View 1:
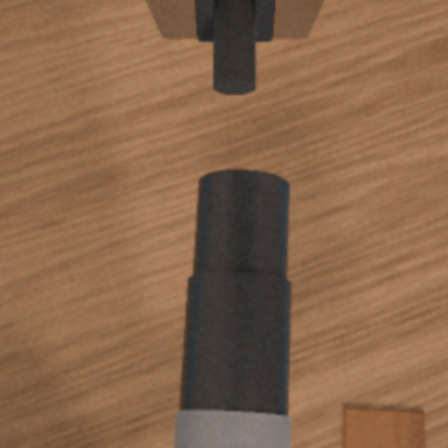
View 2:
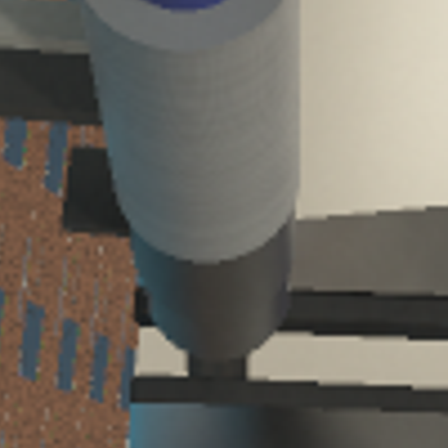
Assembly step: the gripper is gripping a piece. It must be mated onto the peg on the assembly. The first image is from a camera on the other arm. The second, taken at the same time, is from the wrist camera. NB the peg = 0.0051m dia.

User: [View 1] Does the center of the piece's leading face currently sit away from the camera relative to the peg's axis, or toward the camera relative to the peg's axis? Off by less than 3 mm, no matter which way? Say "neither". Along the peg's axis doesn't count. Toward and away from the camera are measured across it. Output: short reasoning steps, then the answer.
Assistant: View 1: leading end at (244, 181), peg at (234, 87)
View 2: leading end at (218, 291), peg at (218, 316)
Let g be the gap along the axis, d the offset away from view 1's camera, and s the offset to the right in view 1
s ≈ 1.1 mm
In view 1 it looks 10.5 mm out along the axis: 0.93 g + 0.37 d = 10.5
In view 2 it looks 0.0 mm across the axis (right is positive): -1.0 d - 0.03 s = 0.0
Solving: g = 11.3 mm, d = 0.0 mm
Final answer: neither

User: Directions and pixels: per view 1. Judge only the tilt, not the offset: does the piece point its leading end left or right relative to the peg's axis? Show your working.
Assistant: Leading end at (244, 181)
20 mm back along its center line: (235, 366)
If it were straight, that would be at (244, 366)
The difference has a component of 8.6 px left
At about 9.59 px/mm, that's 8.6 / 9.59 = 0.9 mm
Its back end leans asin(0.9 / 20) = 3° that way, so its leading end points right
Final answer: right

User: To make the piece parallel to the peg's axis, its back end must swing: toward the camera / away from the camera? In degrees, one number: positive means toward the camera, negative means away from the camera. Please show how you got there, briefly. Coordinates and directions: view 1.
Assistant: If it were straight, the piece would be seen about 73° from end-on
It's seen about 75° from end-on
Its back end leans 75 - 73 = 2° away from the camera, so its leading end points toward the camera
Final answer: 2
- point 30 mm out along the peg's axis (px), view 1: (233, 352)
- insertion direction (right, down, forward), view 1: [0.00, -0.90, 0.43]
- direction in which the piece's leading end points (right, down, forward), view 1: [0.05, -0.91, 0.41]
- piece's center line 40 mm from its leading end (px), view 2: (198, 80)
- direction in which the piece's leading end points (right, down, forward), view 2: [0.04, 0.46, 0.89]
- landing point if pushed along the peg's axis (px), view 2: (218, 331)
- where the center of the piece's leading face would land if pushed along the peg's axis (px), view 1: (244, 87)

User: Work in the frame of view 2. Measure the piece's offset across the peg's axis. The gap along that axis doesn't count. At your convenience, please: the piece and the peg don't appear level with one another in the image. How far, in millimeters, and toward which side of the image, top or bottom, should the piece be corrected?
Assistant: Toward the top, 1.1 mm

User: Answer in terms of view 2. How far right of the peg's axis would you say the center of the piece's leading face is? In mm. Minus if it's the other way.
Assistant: 0.0

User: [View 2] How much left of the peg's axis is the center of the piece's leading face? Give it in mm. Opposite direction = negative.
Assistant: 0.0

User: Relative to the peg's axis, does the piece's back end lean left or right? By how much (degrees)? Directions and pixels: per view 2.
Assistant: left, 2 degrees

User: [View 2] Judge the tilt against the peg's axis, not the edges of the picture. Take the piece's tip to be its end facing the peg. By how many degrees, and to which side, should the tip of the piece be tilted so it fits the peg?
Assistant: 2° to the left
